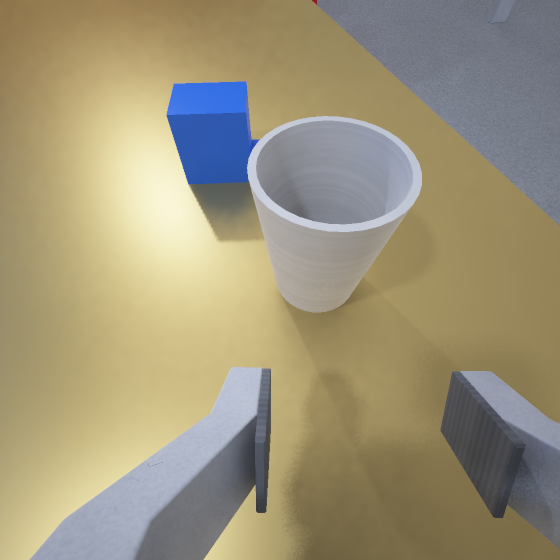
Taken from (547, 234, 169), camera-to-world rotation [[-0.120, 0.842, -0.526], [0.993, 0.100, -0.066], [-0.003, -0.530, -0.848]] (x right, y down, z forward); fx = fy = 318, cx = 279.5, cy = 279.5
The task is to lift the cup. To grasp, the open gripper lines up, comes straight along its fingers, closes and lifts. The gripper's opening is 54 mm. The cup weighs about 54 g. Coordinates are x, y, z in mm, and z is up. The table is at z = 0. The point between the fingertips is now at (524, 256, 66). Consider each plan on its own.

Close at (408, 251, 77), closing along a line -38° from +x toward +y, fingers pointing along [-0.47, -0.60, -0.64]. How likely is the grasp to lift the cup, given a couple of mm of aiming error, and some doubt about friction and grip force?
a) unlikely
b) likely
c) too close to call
b

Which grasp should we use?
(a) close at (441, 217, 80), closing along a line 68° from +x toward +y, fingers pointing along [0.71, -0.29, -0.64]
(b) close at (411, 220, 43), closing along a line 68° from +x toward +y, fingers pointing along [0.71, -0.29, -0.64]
(a)

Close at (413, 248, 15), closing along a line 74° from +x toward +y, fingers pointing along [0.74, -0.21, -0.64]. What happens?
It slips out as the fingers close.

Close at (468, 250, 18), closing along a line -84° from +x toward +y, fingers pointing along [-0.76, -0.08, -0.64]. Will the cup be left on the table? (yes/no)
yes

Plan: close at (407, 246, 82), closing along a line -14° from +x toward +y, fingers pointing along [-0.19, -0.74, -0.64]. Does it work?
Yes.

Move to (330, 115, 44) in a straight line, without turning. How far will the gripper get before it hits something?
About 55 mm
